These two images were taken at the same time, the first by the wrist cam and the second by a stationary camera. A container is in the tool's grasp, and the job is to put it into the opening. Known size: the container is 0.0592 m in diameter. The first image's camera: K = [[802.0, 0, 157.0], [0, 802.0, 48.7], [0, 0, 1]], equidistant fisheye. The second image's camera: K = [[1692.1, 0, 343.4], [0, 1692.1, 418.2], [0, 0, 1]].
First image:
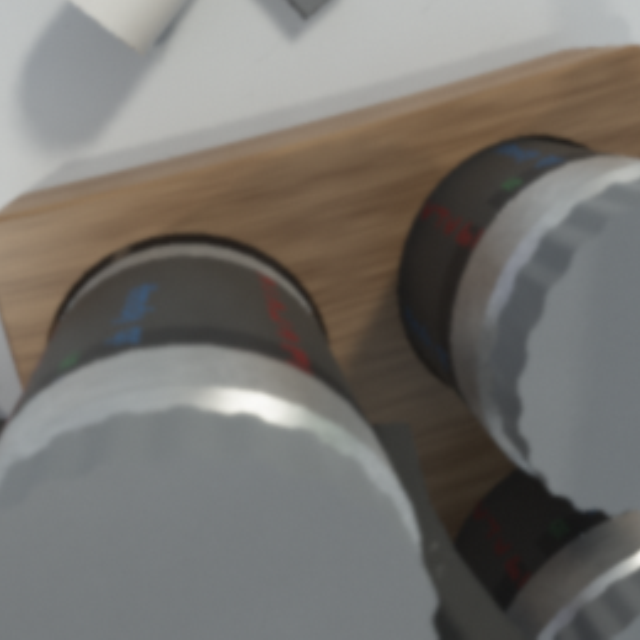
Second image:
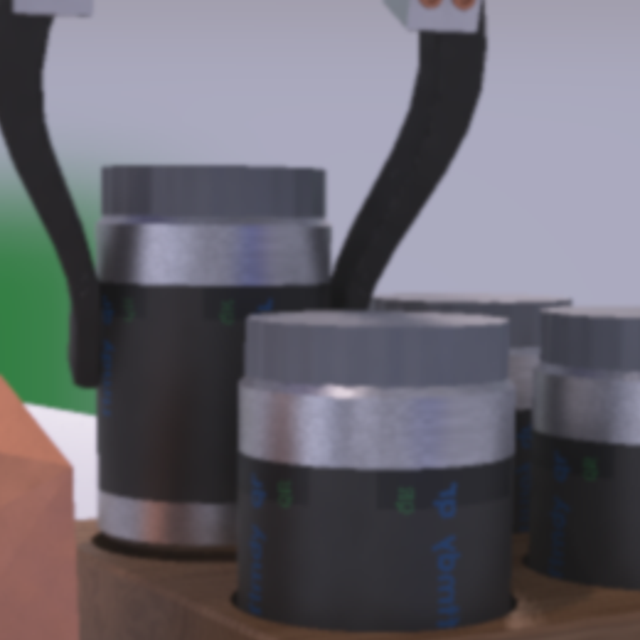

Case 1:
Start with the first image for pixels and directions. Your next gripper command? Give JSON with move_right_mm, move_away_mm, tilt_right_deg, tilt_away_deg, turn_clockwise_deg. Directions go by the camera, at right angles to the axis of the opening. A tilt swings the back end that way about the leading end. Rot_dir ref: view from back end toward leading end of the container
{"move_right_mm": 0.0, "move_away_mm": -0.1, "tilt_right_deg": 0, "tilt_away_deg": 0, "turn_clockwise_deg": 0}
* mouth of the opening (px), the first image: (187, 371)
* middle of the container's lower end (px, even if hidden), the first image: (187, 374)
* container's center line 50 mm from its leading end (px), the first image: (187, 488)
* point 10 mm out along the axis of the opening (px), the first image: (187, 388)
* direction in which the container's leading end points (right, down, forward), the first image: [0.04, 0.03, 1.00]
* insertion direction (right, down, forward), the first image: [0.04, 0.03, 1.00]
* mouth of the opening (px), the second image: (213, 538)
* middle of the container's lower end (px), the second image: (213, 531)
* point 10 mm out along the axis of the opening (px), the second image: (213, 500)
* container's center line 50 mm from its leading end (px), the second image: (213, 336)
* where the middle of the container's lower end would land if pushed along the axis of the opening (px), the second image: (213, 538)
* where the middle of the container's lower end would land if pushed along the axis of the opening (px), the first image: (187, 371)
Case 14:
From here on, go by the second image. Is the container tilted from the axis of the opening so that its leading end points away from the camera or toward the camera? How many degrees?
0 degrees
